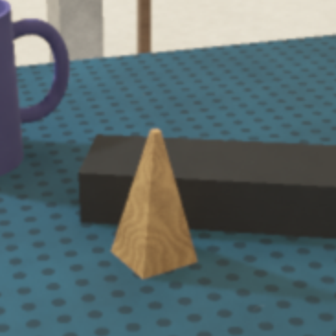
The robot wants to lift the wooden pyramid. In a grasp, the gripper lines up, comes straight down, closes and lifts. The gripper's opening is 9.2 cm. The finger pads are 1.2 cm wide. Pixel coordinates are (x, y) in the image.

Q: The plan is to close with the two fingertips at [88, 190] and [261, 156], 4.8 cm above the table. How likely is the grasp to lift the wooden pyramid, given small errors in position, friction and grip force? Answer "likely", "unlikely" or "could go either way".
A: likely
